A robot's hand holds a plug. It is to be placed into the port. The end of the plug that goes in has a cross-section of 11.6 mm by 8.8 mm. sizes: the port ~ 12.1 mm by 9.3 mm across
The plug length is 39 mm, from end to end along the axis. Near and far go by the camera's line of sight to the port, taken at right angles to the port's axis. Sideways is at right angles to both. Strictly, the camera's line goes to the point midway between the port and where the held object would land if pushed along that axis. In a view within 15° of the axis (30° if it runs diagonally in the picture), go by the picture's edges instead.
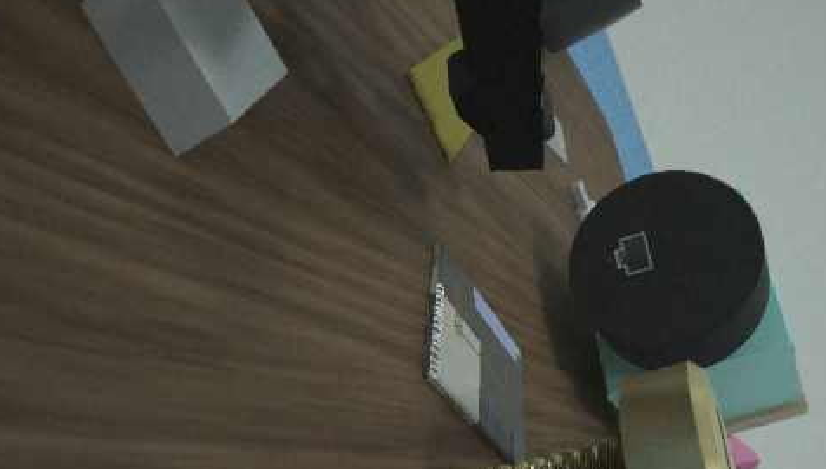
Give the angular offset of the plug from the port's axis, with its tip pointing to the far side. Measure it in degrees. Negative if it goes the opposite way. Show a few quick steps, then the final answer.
If it were straight, the plug would be seen about 43° from end-on
It's seen about 35° from end-on
Its tail end leans 43 - 35 = 8° to the near side, so its tip points to the far side
=> 8
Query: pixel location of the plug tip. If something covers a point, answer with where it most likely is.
[552, 148]
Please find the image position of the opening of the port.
[635, 253]
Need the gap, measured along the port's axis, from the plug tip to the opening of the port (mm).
57.9
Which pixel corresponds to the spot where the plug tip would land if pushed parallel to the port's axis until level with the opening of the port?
[618, 258]
